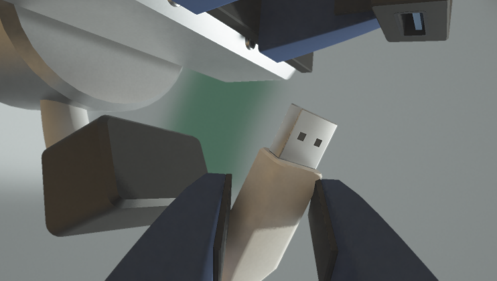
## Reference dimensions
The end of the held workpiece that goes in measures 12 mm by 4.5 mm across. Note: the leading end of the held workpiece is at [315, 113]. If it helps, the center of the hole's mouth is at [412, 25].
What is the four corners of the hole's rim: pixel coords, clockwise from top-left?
[397, 13], [422, 12], [425, 34], [404, 35]

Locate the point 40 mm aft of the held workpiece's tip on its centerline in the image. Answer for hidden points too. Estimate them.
[241, 264]

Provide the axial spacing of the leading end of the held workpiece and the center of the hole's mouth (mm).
21 mm

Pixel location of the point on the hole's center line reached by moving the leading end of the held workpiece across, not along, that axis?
[401, 123]

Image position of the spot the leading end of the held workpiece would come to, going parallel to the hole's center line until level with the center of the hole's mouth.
[326, 23]

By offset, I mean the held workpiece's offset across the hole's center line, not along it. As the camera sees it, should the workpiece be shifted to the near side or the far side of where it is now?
the near side

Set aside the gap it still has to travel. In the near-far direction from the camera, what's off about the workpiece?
It's too far from the camera.

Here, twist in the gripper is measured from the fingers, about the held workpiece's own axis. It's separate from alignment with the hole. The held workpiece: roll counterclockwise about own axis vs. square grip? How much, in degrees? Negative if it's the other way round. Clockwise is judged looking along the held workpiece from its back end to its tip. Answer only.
-30

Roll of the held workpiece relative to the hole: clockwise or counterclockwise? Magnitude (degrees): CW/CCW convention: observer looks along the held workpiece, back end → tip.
Counterclockwise, 25 deg

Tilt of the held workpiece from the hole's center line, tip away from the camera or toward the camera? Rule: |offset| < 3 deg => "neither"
Toward

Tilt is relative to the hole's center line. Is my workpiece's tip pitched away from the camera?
No.

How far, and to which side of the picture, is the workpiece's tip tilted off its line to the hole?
19° to the right

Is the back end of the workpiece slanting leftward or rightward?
It slants leftward.

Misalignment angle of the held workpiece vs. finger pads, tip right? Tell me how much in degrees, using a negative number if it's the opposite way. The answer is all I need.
21
